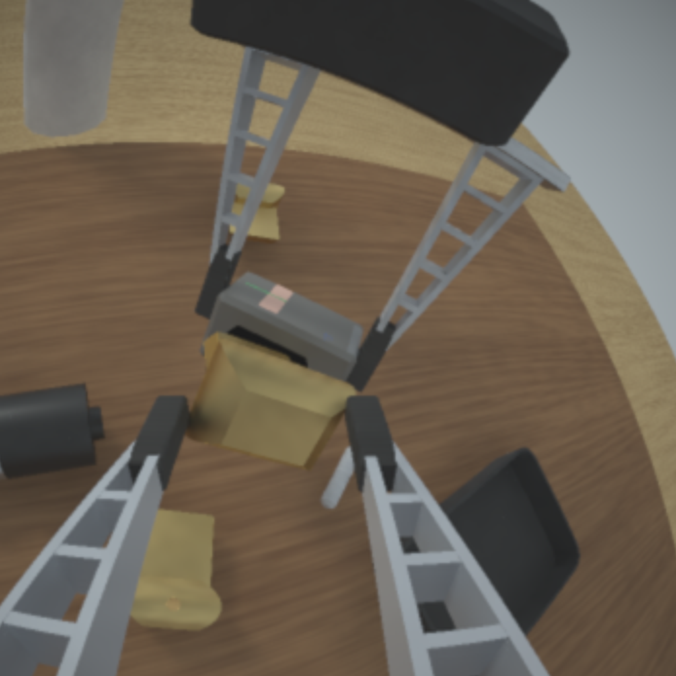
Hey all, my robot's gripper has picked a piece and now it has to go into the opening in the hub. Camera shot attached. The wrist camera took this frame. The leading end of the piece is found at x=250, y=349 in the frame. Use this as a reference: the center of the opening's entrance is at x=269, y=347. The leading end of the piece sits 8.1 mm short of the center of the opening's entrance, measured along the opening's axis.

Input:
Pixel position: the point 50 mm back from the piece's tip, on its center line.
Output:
x=276, y=429

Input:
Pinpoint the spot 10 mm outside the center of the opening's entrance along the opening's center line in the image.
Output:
x=261, y=358

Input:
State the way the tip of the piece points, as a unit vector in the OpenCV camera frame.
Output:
[-0.21, -0.54, 0.82]

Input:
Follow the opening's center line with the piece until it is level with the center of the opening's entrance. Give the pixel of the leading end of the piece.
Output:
x=257, y=340

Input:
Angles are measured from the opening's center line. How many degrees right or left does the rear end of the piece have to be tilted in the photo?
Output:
25° left.

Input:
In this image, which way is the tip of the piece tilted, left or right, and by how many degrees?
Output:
Left, 25 degrees

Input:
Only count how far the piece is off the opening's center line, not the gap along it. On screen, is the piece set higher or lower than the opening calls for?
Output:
higher

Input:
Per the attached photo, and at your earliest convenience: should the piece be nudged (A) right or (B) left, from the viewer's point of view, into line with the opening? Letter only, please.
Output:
A

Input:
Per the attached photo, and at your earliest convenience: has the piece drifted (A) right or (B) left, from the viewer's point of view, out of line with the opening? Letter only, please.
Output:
B

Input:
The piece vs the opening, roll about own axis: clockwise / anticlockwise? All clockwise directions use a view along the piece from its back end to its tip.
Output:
Clockwise

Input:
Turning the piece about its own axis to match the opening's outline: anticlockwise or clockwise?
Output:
Anticlockwise

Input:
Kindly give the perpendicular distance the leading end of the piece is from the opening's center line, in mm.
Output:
4.8 mm
